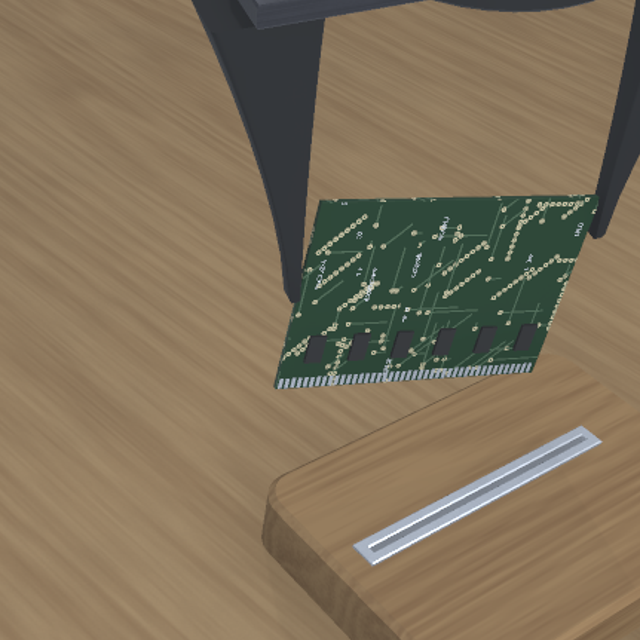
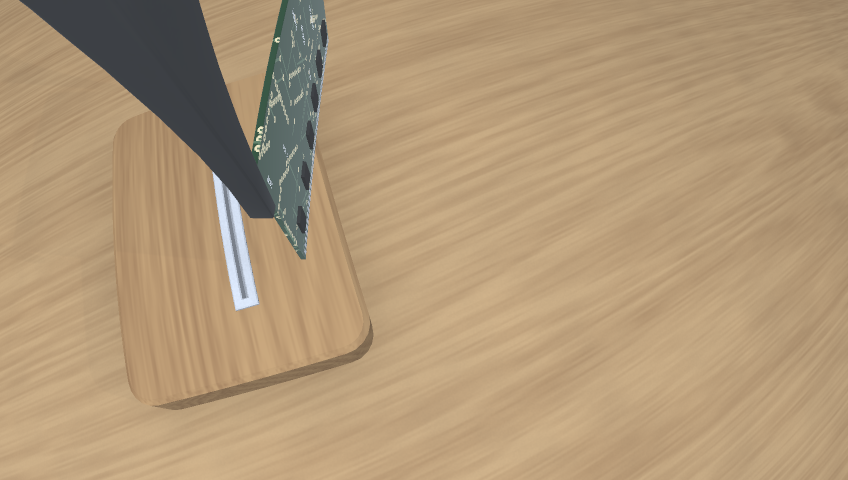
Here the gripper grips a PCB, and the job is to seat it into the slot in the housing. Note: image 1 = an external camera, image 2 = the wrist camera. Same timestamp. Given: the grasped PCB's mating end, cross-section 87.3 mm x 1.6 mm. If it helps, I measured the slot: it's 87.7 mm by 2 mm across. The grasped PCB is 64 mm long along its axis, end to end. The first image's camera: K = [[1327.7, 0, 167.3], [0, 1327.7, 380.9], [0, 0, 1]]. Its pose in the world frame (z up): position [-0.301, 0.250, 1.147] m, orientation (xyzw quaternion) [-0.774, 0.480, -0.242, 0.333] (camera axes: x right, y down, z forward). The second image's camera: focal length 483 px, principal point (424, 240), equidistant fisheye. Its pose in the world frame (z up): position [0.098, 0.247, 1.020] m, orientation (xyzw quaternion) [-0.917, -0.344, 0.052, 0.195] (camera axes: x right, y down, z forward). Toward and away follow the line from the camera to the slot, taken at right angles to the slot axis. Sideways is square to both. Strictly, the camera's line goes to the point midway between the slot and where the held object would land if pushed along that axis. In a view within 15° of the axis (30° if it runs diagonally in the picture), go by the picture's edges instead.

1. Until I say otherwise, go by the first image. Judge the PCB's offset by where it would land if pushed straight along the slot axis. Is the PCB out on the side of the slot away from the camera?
Yes
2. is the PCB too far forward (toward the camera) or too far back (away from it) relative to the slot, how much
too far back, 22 mm
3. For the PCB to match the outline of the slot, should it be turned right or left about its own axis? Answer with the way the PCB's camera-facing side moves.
right
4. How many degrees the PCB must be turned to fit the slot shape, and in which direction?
19° counterclockwise
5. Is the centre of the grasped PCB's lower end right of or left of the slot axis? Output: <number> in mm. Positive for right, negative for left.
-30
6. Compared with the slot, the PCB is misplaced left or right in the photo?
Left
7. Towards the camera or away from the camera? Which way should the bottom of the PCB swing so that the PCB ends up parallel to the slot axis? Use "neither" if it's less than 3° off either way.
away
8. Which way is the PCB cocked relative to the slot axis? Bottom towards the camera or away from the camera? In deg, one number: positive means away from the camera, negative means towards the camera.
-5
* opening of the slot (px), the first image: (483, 489)
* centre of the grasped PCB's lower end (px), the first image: (406, 379)
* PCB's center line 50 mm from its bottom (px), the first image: (452, 239)
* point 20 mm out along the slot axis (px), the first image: (498, 440)
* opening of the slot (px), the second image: (225, 188)
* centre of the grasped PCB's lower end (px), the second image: (314, 136)
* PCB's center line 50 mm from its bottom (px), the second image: (291, 43)
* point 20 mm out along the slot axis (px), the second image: (207, 159)
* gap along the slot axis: 15 mm
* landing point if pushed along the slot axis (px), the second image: (320, 159)
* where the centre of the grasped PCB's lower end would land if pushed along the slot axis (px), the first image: (398, 415)
